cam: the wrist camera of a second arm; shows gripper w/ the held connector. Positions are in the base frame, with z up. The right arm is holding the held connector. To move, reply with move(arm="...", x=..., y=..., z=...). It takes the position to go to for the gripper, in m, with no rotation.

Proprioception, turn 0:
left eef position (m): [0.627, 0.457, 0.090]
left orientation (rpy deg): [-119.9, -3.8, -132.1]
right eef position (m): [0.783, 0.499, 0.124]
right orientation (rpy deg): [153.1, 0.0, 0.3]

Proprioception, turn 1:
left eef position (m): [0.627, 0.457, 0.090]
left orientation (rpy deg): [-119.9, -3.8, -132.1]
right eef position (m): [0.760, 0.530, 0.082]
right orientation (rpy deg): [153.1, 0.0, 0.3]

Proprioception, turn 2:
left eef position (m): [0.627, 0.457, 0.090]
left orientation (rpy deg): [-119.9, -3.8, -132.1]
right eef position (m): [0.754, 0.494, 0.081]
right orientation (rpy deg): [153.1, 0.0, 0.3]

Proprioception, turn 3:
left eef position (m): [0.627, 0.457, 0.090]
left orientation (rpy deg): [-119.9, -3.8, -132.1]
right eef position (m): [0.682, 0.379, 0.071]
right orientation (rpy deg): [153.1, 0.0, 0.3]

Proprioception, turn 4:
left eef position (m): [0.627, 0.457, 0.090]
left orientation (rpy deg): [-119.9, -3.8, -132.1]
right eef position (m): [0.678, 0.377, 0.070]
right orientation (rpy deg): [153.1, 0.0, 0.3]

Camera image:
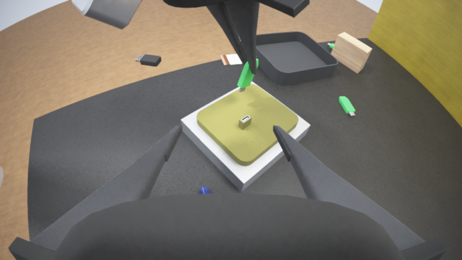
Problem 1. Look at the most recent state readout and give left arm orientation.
[-119.9, -3.8, -132.1]

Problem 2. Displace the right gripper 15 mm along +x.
move(arm="right", x=0.693, y=0.377, z=0.070)
